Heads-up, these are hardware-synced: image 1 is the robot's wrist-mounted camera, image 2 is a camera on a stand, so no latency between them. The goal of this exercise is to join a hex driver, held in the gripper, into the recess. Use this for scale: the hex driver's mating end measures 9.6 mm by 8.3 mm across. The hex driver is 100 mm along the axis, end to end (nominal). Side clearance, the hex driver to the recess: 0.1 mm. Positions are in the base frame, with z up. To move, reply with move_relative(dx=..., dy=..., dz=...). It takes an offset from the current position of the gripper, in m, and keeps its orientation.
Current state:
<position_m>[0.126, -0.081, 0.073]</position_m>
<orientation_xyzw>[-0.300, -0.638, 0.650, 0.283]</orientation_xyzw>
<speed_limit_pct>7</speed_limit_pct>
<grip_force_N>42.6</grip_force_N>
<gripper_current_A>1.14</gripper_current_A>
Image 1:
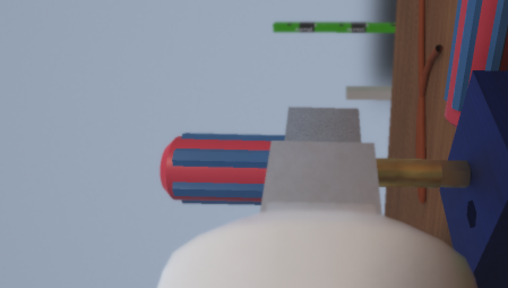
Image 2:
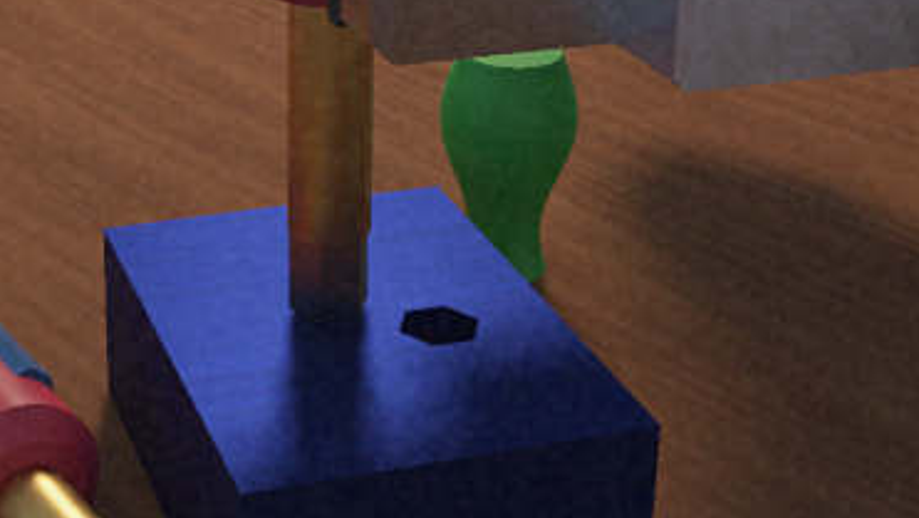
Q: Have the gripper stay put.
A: move_relative(dx=0.000, dy=0.000, dz=0.000)
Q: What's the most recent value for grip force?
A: 42.6 N
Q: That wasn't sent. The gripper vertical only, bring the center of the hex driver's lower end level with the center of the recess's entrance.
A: move_relative(dx=0.000, dy=0.000, dz=0.000)
